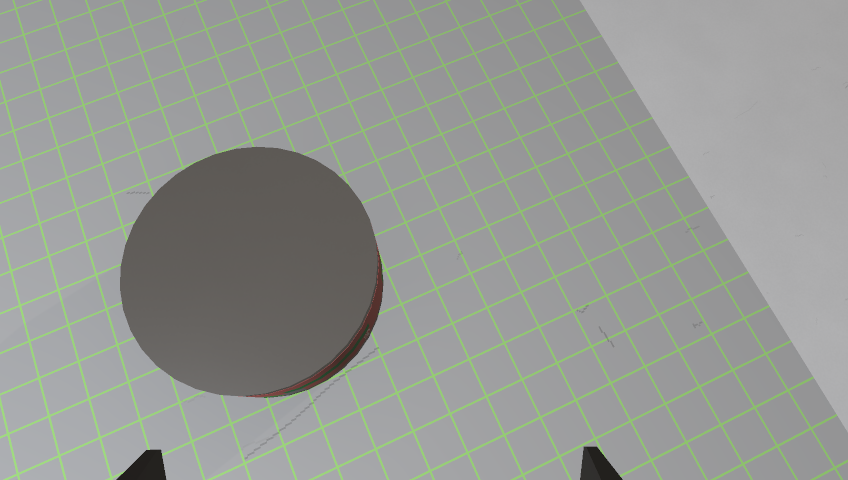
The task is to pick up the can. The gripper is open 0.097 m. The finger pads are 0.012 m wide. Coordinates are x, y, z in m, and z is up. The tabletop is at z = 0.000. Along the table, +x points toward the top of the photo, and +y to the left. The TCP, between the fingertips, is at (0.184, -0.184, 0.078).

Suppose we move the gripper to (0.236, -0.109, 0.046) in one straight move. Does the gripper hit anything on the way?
No

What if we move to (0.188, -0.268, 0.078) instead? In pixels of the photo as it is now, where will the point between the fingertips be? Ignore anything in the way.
(734, 446)

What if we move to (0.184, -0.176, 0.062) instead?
(348, 459)

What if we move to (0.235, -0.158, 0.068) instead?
(287, 262)

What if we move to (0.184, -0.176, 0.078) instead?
(342, 465)

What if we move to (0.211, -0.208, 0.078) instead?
(477, 348)

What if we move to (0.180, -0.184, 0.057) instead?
(379, 477)

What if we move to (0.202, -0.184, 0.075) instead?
(376, 387)
